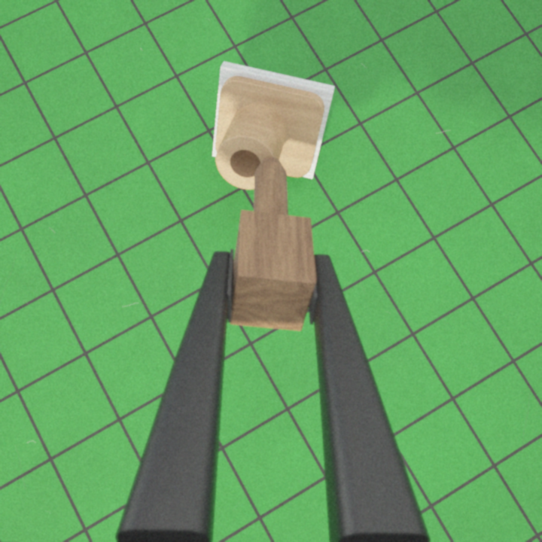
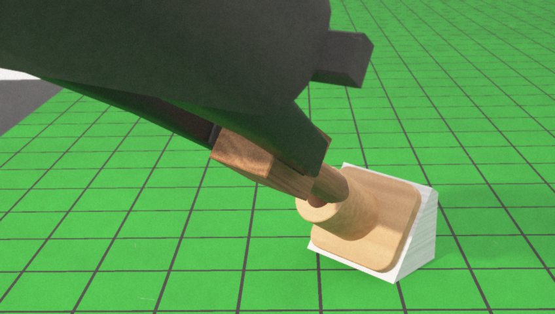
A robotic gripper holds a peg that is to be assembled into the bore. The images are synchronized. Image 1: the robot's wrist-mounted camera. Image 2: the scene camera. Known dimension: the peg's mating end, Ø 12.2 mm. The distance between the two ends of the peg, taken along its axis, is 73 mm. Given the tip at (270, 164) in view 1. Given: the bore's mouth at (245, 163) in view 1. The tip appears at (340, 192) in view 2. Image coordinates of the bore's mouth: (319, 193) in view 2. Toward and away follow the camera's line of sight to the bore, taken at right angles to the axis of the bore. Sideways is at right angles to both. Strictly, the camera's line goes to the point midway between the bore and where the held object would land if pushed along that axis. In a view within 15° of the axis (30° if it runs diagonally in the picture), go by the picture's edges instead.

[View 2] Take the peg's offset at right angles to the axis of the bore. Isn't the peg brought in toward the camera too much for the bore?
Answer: Yes
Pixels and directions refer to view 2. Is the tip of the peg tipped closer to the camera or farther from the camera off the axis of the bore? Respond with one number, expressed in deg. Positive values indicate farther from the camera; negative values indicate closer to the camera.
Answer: 10
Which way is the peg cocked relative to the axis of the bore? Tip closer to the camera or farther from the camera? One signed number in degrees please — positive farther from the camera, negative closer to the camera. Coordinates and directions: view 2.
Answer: 10
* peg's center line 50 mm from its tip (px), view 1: (271, 252)
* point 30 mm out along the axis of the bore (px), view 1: (228, 207)
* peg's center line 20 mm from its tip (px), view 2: (319, 179)
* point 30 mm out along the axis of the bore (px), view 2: (276, 167)
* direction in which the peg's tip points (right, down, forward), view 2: [0.45, 0.29, 0.84]
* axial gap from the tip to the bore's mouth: 0.8 mm
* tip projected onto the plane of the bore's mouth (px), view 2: (341, 193)
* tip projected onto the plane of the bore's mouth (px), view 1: (270, 163)
